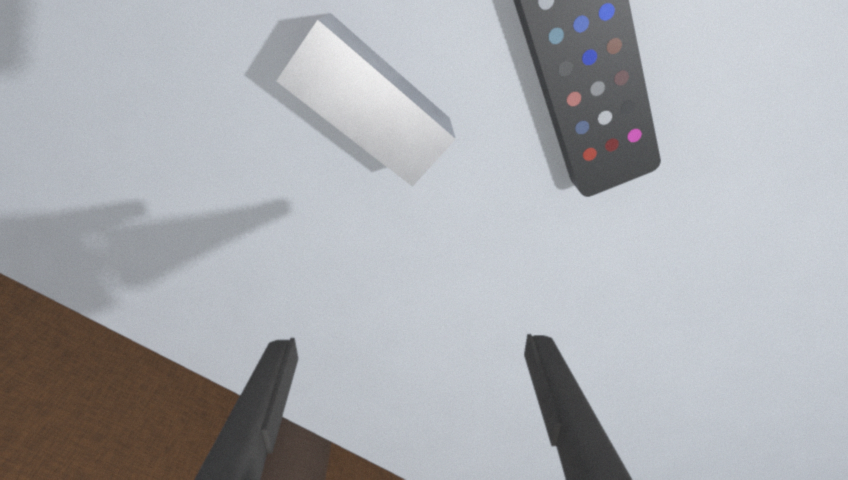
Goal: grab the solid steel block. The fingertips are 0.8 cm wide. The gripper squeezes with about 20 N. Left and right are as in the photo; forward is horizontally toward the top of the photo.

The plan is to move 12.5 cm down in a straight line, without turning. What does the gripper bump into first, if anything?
Nothing
